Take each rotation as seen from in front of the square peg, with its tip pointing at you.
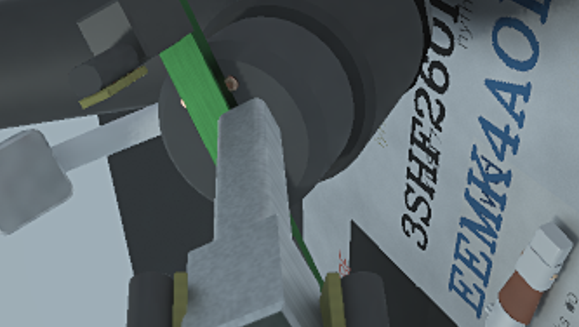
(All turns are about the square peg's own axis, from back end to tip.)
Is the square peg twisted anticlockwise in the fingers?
no
